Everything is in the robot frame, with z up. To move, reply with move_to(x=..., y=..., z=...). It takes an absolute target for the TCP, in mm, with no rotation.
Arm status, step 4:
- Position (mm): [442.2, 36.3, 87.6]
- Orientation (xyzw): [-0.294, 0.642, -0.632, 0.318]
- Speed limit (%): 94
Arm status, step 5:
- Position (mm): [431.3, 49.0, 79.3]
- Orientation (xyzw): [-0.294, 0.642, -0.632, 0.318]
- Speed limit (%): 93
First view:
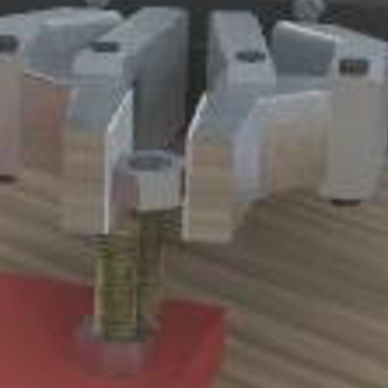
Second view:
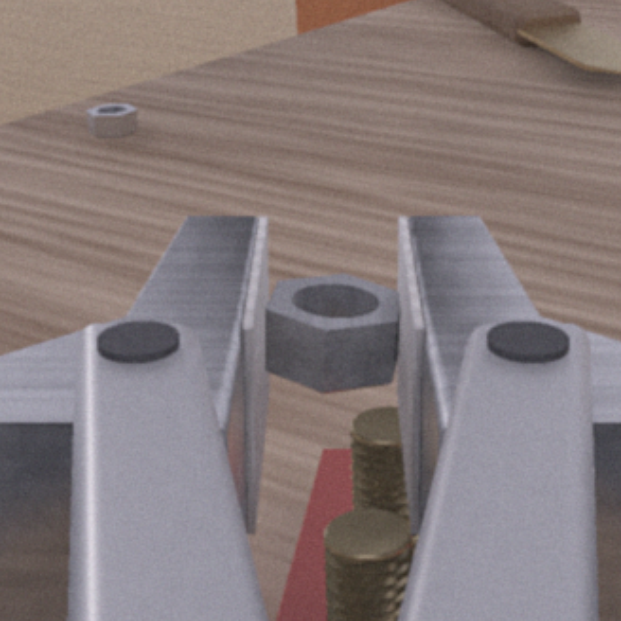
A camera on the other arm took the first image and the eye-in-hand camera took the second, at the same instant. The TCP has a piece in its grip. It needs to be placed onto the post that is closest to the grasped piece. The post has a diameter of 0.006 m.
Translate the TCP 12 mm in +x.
move_to(x=443.3, y=49.0, z=79.3)
